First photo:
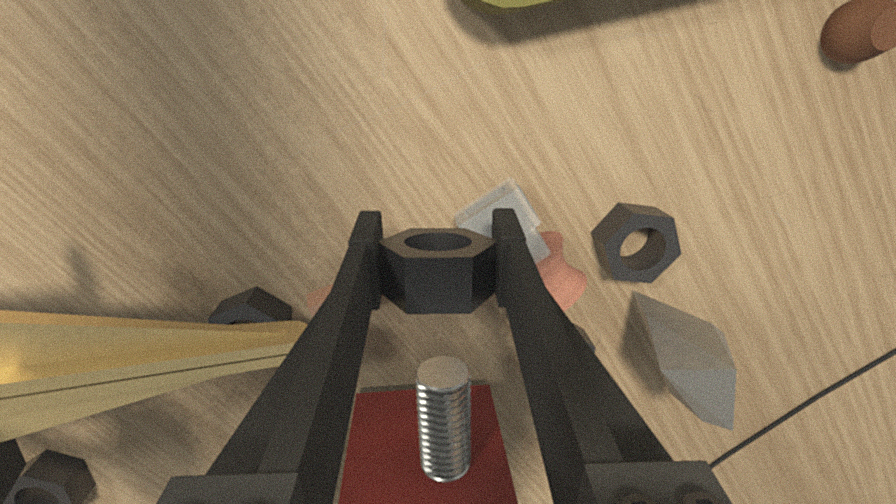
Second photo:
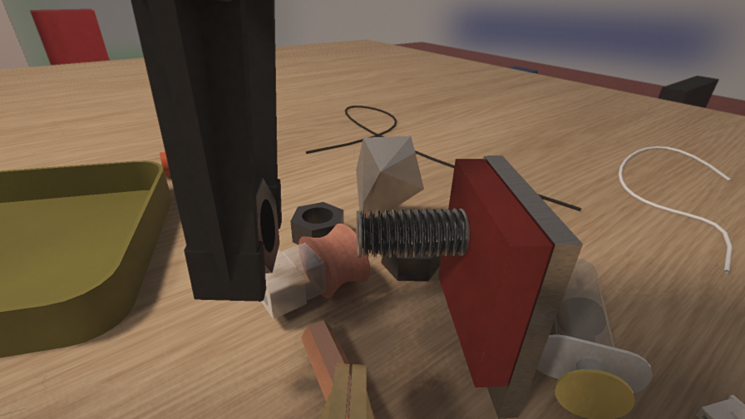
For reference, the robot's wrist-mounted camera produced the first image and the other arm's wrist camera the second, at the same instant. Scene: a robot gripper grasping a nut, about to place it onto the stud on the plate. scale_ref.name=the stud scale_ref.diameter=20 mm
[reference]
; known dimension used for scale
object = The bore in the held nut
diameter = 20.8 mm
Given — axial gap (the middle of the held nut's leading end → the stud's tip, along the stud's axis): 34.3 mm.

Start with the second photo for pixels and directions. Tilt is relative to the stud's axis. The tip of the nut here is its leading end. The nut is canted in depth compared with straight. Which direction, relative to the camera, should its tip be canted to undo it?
Away from the camera
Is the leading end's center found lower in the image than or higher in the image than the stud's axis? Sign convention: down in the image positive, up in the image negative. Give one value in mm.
-4.0
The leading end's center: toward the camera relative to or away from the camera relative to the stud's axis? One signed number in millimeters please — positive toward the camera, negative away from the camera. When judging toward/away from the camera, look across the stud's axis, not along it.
3.8
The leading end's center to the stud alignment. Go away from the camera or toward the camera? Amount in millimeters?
away, 3.8 mm
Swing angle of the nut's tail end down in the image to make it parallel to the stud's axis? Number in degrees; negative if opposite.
-3
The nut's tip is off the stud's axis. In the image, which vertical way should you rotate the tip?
Down
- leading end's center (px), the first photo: (438, 292)
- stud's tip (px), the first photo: (442, 371)
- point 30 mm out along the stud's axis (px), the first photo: (440, 296)
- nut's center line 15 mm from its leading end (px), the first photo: (438, 247)
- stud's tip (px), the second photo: (356, 234)
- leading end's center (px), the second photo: (268, 225)
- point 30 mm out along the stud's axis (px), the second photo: (281, 235)
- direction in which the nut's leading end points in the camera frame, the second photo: [1.00, -0.08, 0.00]
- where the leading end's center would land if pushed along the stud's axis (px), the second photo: (357, 224)
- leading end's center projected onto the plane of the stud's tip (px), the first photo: (441, 381)
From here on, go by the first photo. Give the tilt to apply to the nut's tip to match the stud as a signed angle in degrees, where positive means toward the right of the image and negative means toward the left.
+2°
